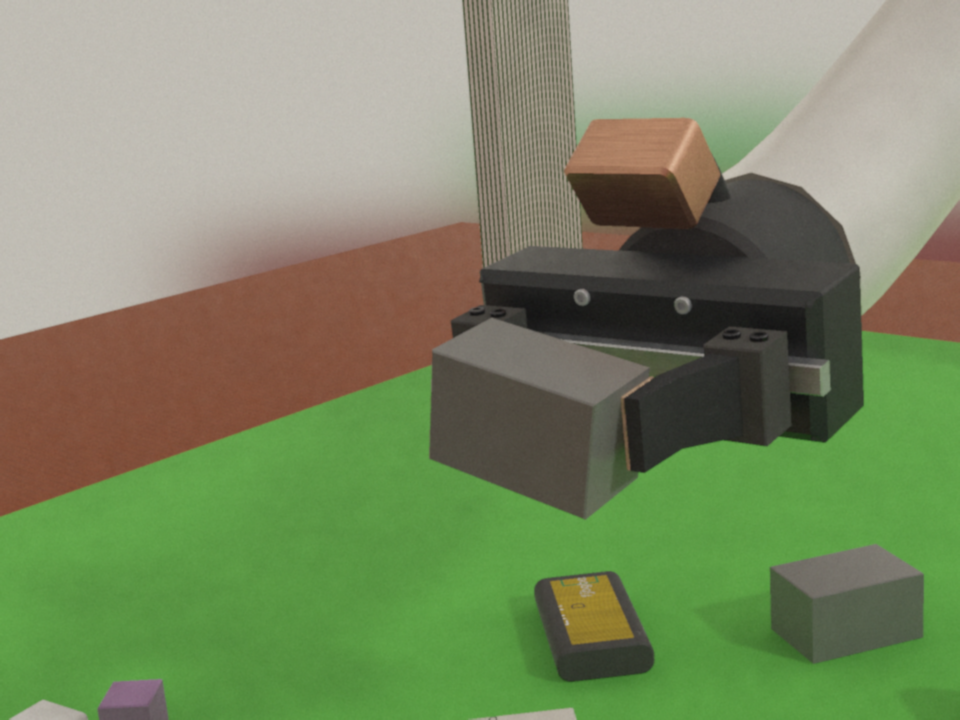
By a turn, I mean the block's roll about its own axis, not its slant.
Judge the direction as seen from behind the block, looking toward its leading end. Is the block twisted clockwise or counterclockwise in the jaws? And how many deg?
Counterclockwise, 11.1 degrees
